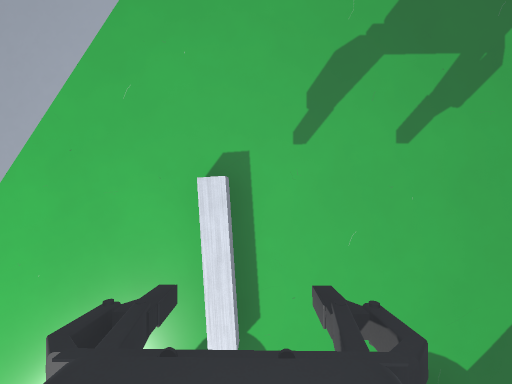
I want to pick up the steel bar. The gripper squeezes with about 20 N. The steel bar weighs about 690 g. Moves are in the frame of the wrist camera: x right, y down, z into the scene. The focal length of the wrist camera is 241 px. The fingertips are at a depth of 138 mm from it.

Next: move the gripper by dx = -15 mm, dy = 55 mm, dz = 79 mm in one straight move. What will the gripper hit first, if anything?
Nothing
